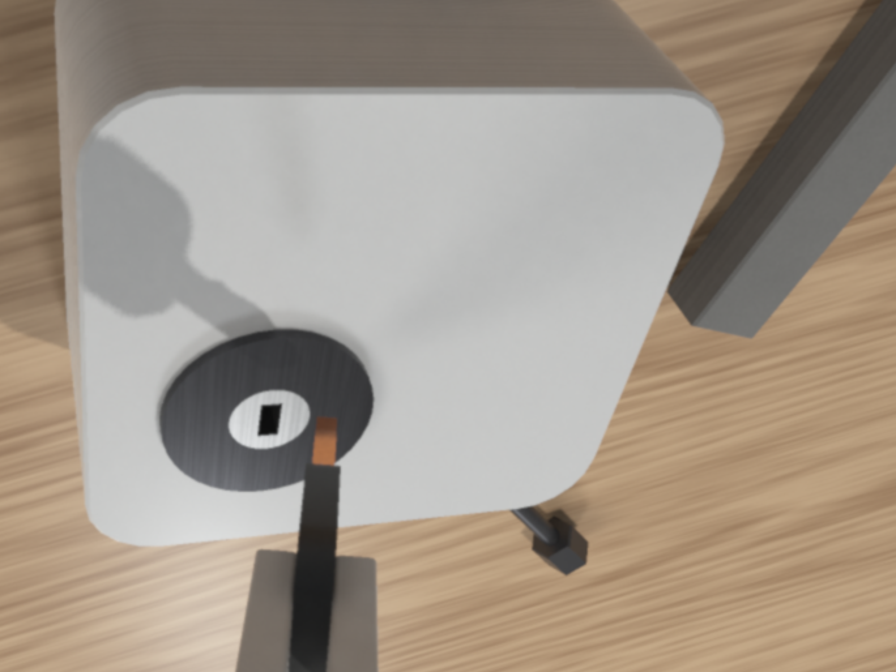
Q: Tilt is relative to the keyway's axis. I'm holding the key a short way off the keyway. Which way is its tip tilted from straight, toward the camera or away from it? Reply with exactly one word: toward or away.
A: away

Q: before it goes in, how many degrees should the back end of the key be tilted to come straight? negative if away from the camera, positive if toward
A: -24.1°

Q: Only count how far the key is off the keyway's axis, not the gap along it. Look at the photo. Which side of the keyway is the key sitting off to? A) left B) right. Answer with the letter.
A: B

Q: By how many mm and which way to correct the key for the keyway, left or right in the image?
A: 7.6 mm left

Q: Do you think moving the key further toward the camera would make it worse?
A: Yes

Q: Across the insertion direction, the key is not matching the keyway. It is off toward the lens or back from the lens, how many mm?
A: Toward the lens, 7.0 mm.

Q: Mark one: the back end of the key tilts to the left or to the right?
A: left

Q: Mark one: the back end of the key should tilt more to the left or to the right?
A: right
